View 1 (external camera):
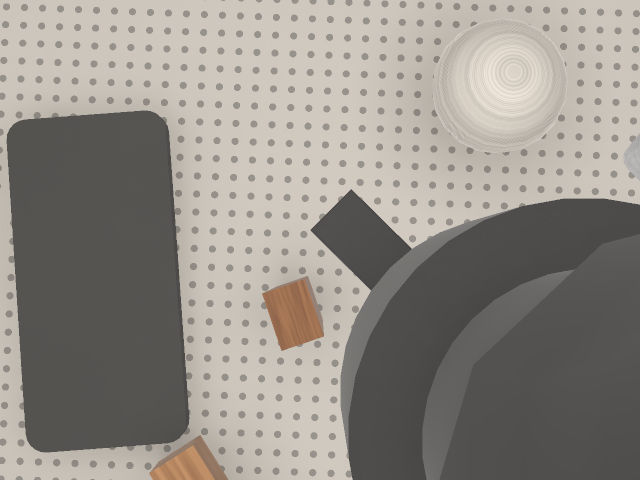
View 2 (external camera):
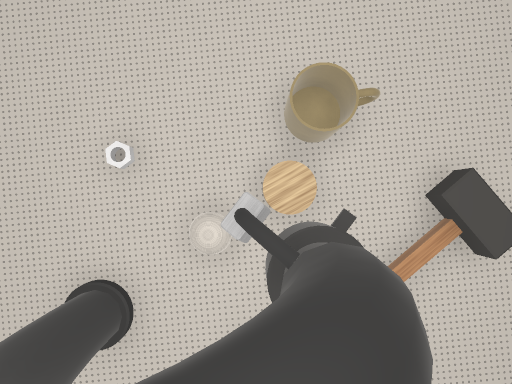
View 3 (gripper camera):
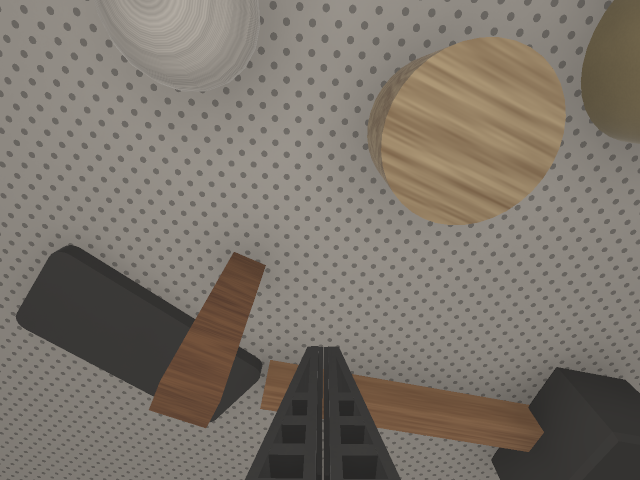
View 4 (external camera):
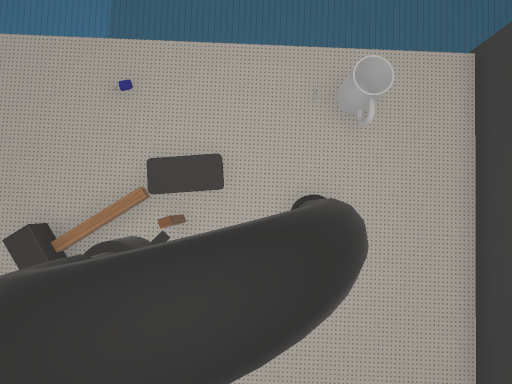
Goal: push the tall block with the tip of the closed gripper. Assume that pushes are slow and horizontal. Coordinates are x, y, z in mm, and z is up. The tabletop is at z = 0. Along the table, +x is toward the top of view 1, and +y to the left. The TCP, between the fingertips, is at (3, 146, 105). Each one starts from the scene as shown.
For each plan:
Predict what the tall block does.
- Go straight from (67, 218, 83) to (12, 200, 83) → It starts to tip over.
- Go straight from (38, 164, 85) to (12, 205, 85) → It starts to tip over.
